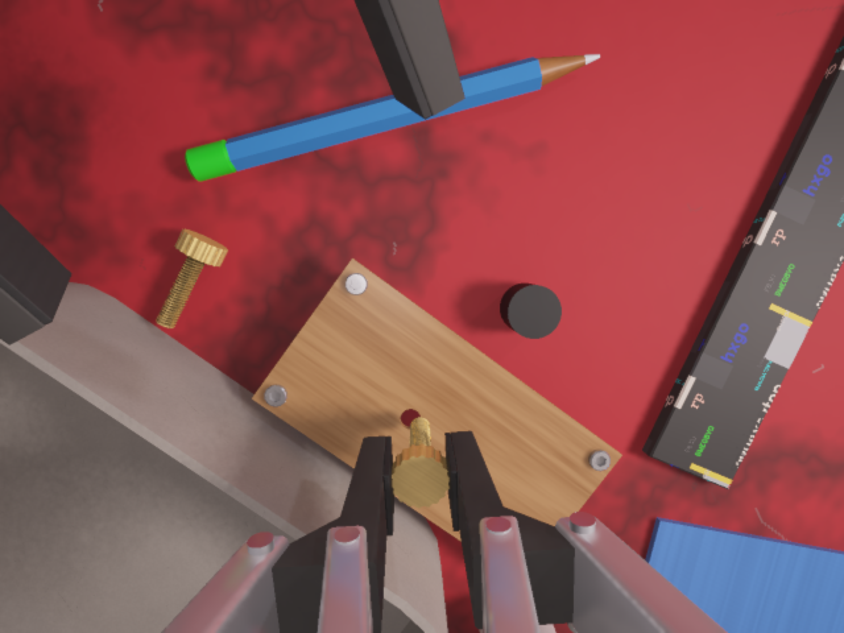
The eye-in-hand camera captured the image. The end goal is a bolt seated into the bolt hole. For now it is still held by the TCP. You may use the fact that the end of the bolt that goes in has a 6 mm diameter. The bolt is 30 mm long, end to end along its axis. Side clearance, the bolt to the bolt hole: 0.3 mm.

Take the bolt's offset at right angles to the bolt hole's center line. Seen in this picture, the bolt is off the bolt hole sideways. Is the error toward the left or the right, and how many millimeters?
Toward the right, 2.8 mm
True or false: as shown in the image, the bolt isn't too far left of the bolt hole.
True
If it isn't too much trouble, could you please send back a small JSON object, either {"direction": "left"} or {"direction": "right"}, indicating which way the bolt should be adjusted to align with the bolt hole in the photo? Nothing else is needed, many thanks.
{"direction": "left"}
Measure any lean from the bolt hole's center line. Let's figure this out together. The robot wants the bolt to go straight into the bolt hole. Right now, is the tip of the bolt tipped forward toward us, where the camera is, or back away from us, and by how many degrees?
Forward toward us, 8 degrees.
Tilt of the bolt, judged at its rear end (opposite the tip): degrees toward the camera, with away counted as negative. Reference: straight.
-8°
